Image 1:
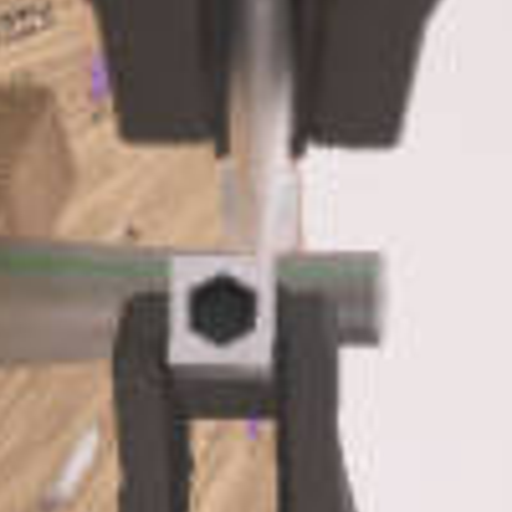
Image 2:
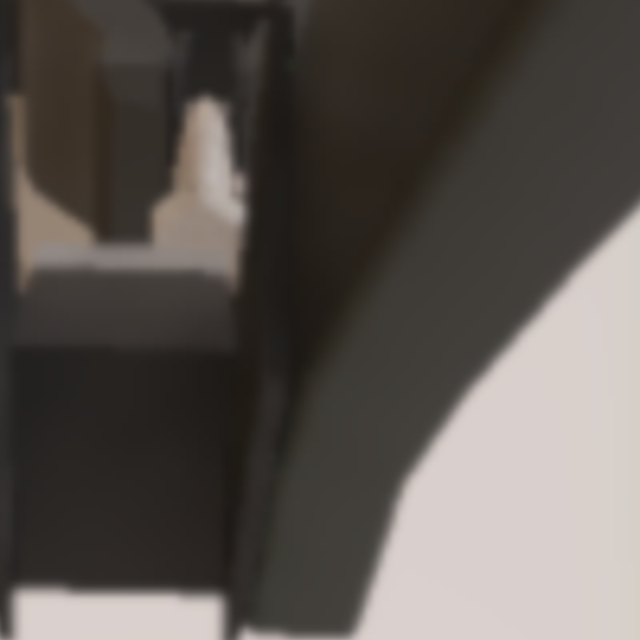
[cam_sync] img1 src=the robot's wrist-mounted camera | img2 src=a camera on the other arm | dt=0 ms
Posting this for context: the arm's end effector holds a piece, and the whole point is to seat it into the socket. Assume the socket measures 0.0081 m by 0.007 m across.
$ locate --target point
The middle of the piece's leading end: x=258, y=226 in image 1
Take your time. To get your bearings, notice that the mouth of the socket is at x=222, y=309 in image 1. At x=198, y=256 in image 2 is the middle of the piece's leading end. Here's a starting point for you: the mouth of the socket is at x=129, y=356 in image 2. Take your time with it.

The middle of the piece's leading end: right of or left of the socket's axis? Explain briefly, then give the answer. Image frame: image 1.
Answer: Tip at x=258, y=226, socket at x=222, y=309
Gap along the axis ≈ 26.0 mm
Pushed straight in, it lands at x=262, y=316
Its miss has a component of 39.8 px right
Scale that way ≈ 9.14 px/mm
Offset = 39.8 / 9.14 = 4.4 mm
Final answer: Right

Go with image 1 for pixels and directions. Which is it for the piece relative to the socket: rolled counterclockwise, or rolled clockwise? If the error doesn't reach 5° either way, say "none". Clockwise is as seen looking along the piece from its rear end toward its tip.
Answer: none

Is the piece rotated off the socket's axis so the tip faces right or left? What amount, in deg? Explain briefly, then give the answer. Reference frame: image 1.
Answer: Tip at x=258, y=226
30 mm back along its center line: x=260, y=71
If it were straight, that would be at x=250, y=71
The difference has a component of 10.0 px right
At about 13.81 px/mm, that's 10.0 / 13.81 = 0.7 mm
Its rear end leans asin(0.7 / 30) = 1° that way, so its tip points left
Final answer: 1° left
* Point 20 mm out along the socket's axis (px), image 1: x=213, y=243
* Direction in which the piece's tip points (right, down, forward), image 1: [-0.02, 0.14, 0.99]
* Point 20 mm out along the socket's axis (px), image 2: x=135, y=283
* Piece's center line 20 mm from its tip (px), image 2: x=201, y=204
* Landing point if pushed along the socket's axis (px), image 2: x=202, y=347

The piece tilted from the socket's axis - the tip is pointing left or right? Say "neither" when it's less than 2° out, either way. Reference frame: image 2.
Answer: neither
